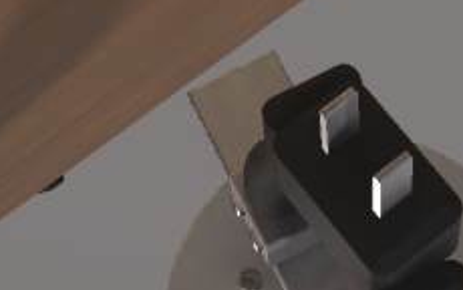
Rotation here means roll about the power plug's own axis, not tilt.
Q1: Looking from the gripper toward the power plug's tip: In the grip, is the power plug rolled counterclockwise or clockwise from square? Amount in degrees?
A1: 11° clockwise
